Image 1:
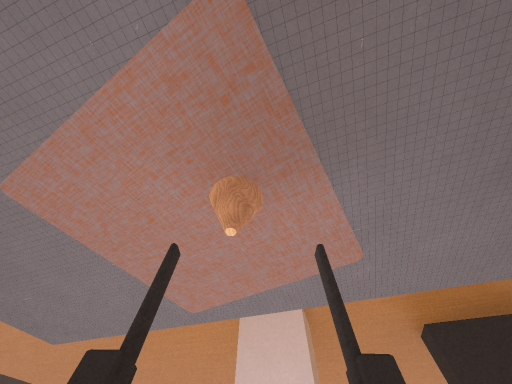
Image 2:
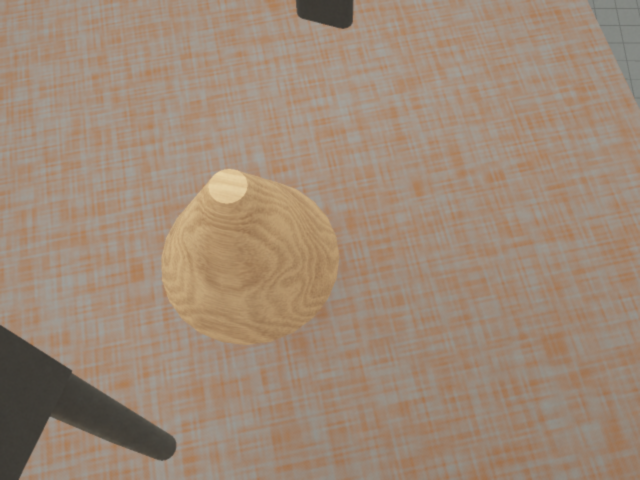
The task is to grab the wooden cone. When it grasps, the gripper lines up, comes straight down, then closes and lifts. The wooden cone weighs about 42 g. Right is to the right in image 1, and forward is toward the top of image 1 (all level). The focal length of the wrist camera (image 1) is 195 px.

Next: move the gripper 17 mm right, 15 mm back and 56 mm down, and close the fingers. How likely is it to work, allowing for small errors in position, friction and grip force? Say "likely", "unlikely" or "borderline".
borderline

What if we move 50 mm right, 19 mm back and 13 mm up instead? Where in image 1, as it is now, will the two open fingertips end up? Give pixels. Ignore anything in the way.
(243, 280) and (381, 282)

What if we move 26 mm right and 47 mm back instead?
(219, 284) and (335, 285)

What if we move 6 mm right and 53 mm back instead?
(198, 288) and (311, 289)

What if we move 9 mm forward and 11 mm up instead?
(171, 252) and (321, 253)
